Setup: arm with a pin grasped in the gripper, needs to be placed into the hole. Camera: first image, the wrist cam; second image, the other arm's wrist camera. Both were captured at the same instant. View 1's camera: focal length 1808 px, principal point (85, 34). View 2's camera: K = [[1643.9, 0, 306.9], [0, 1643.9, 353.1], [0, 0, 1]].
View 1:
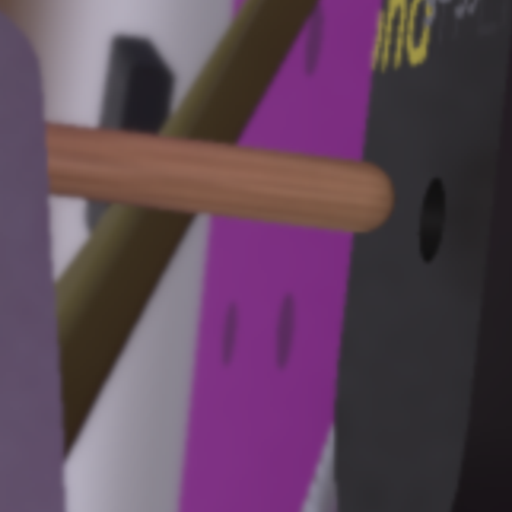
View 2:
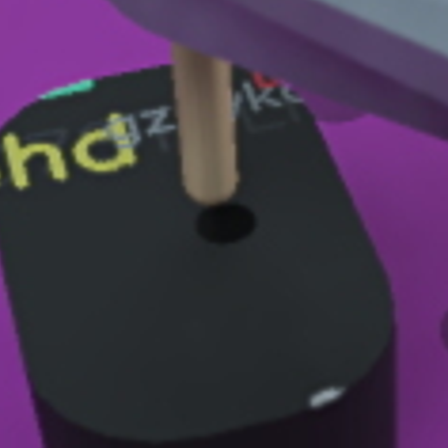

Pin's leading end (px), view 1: (393, 201)
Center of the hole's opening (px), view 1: (431, 220)
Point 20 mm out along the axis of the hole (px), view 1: (121, 178)
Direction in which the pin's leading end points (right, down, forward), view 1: [0.99, 0.13, 0.10]
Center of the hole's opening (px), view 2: (225, 223)
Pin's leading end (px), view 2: (211, 198)
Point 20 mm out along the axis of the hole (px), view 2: (206, 37)
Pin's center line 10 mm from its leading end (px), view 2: (204, 108)
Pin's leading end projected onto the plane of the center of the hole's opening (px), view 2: (214, 218)
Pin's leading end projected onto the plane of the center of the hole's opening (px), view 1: (429, 205)

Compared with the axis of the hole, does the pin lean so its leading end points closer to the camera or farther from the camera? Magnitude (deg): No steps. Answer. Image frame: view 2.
Farther, 0.4°

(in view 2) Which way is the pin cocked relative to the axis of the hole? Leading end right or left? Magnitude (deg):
Left, 1.1°

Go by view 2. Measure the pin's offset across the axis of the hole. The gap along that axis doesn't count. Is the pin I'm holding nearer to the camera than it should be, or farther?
It's farther than it should be.

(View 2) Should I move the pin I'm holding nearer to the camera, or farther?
I should move it nearer.
